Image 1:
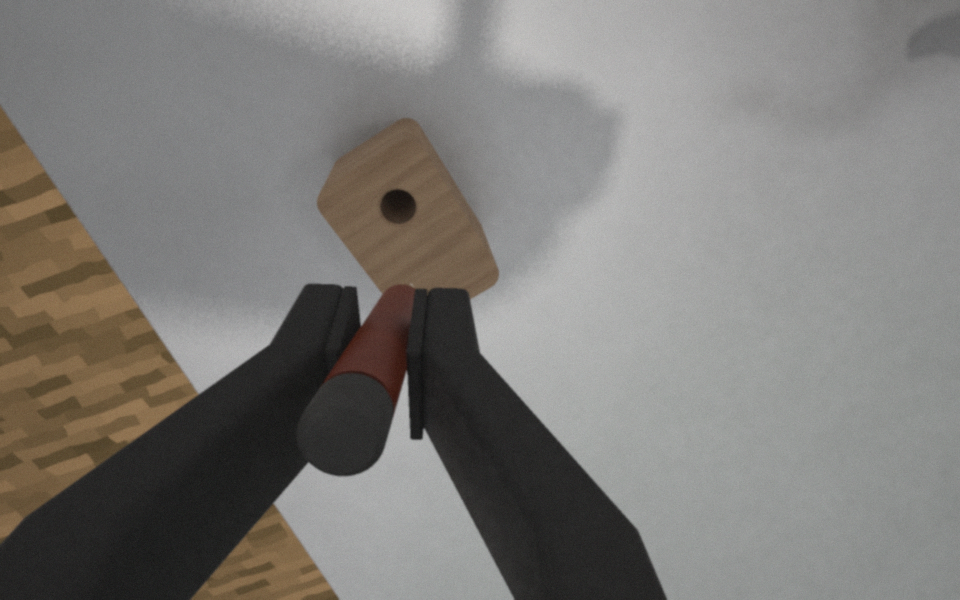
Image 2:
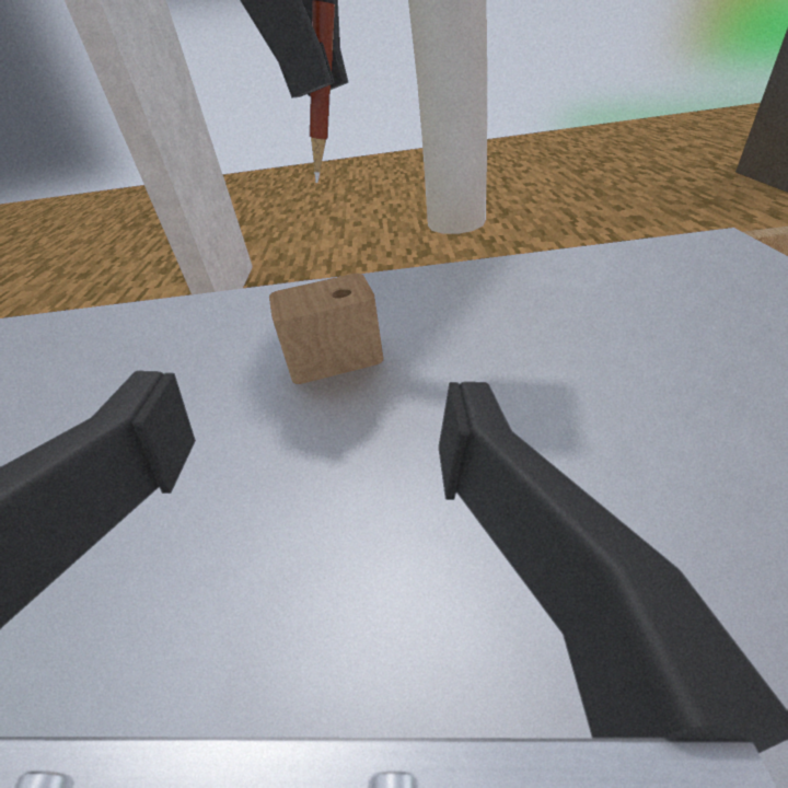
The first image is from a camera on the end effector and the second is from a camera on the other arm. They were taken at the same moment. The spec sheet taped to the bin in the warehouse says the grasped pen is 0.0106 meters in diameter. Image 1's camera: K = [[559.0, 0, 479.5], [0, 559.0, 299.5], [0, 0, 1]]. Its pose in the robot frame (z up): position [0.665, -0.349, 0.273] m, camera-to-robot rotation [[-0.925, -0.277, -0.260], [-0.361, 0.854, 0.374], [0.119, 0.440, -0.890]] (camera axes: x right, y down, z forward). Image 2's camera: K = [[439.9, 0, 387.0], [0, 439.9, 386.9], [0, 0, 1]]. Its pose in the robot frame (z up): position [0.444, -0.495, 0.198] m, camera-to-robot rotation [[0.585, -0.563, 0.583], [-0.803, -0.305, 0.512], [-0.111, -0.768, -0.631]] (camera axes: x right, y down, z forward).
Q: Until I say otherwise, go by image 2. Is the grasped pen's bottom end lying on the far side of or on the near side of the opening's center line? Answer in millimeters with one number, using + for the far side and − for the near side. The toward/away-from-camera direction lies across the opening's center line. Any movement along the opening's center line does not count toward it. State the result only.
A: -4.1

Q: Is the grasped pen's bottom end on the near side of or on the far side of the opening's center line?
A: Near side

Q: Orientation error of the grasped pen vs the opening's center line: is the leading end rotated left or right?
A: Left

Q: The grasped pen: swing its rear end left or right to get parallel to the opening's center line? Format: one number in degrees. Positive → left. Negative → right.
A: 14

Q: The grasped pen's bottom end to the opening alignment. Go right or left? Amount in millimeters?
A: 1.6 mm right
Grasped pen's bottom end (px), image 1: (411, 285)
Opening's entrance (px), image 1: (398, 207)
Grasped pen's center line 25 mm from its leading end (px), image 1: (401, 307)
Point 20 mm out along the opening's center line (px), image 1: (397, 223)
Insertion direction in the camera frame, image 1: [-0.12, -0.44, 0.89]
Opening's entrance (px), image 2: (341, 292)
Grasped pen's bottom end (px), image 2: (316, 182)
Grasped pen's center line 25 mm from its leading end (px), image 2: (318, 135)
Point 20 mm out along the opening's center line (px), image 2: (336, 266)
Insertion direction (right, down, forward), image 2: [0.11, 0.77, 0.63]
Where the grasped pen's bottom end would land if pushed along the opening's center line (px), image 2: (339, 295)
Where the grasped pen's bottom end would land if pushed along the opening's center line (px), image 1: (409, 206)
